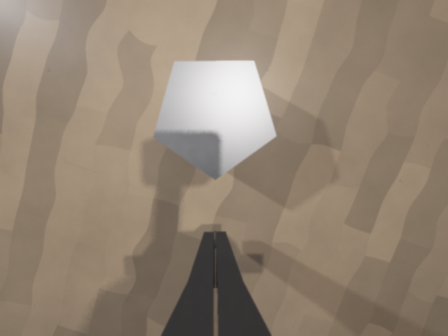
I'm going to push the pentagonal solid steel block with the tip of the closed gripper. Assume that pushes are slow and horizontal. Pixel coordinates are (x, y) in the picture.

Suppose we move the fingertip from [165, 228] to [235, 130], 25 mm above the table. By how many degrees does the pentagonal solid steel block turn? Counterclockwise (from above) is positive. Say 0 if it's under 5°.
38
